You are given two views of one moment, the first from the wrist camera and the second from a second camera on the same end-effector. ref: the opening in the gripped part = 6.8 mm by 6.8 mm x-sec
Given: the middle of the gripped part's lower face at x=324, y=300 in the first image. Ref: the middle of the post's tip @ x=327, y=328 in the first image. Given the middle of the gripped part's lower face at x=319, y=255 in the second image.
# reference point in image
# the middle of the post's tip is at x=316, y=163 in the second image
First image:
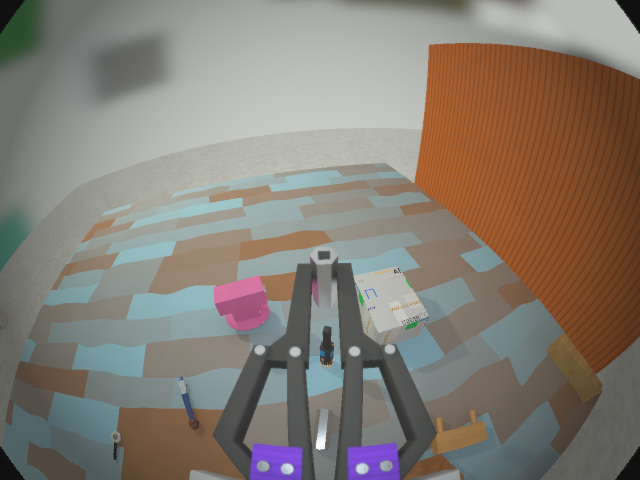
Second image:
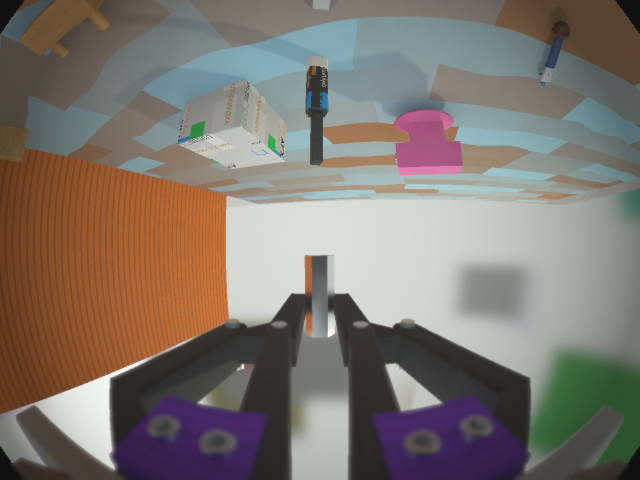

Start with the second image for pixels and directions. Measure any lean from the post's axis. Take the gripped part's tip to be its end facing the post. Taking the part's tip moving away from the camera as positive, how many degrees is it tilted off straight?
3°
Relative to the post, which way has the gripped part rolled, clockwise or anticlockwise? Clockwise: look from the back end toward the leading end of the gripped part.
Anticlockwise
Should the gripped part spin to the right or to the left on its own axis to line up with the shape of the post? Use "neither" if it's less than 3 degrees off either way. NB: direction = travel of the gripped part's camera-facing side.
Right
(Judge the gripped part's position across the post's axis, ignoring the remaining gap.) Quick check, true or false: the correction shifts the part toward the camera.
False
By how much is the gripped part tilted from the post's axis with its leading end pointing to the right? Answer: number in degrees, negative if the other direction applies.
0
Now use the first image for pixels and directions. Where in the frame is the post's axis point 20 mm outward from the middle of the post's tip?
x=327, y=315
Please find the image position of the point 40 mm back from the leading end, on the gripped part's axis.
x=324, y=257
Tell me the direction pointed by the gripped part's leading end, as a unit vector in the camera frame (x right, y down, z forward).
[0.03, 0.76, 0.65]
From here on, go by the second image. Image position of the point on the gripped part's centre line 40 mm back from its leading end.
x=320, y=330
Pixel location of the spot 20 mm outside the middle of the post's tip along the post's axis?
x=316, y=198
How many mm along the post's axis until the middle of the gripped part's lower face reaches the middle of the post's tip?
51 mm
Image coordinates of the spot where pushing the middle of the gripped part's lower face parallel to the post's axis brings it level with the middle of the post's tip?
x=319, y=159
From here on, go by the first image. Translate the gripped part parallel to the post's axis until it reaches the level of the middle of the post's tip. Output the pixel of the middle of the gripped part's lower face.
x=325, y=336
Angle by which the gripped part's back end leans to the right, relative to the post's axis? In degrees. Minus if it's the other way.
0
